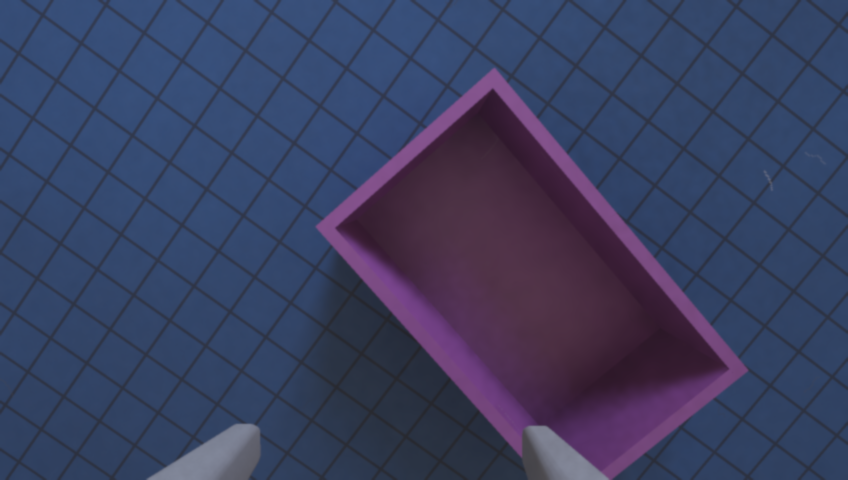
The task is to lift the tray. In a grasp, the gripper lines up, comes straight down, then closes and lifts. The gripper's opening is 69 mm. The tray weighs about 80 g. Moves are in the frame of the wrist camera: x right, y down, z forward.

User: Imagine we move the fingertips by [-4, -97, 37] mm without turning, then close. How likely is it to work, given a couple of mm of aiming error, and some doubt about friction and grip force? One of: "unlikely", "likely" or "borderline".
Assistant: unlikely

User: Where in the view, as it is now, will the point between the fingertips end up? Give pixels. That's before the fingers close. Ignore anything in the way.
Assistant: [385, 111]
